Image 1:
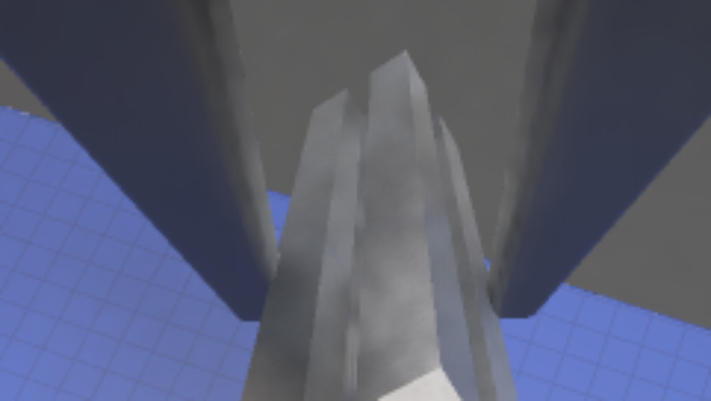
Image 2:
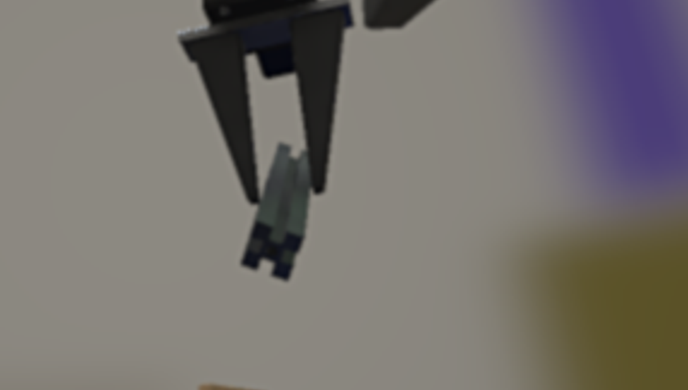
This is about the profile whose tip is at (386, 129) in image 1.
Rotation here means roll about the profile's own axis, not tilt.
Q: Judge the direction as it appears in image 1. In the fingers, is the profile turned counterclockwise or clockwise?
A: counterclockwise
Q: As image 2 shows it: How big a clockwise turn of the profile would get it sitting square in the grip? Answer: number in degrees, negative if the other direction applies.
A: -29.9
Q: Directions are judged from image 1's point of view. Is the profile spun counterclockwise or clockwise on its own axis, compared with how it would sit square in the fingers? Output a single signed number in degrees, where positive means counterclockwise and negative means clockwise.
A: 29.9
